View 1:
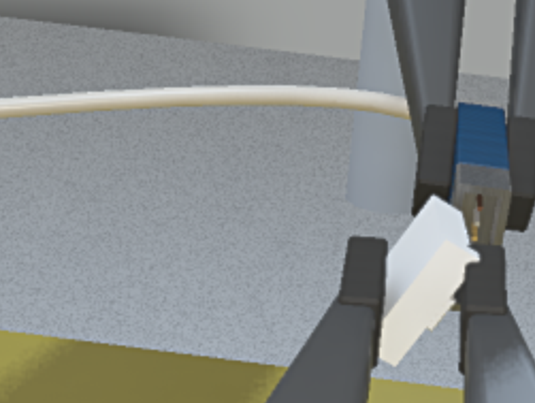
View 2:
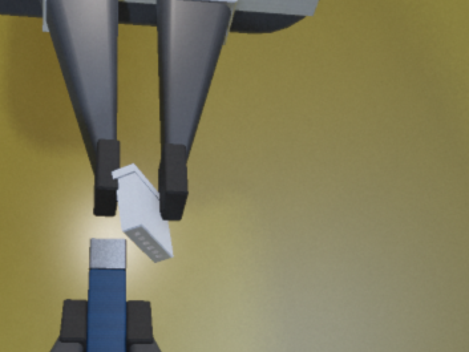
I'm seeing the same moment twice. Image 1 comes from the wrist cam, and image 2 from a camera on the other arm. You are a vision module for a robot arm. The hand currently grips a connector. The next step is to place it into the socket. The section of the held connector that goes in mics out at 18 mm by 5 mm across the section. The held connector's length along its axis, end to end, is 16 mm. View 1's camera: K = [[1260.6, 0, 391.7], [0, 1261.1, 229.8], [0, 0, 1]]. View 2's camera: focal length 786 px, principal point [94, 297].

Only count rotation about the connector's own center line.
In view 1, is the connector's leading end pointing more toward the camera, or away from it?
away
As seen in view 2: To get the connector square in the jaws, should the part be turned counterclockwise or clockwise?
clockwise
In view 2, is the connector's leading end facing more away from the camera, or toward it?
toward
